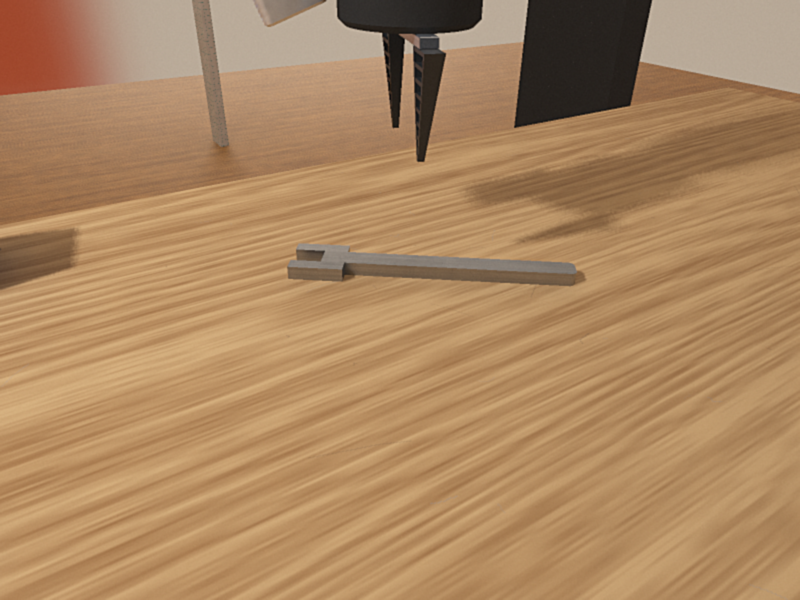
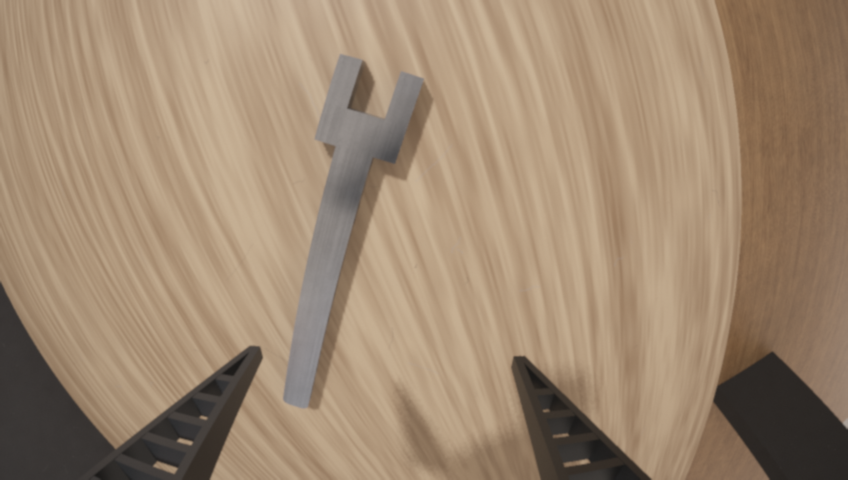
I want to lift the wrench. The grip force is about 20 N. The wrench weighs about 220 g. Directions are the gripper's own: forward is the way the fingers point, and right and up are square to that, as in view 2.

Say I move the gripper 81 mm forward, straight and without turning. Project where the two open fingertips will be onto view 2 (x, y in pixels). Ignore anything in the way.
[326, 241] and [472, 245]

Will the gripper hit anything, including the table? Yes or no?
Yes

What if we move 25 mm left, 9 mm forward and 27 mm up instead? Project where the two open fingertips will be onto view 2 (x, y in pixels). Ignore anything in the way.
[182, 242] and [420, 249]
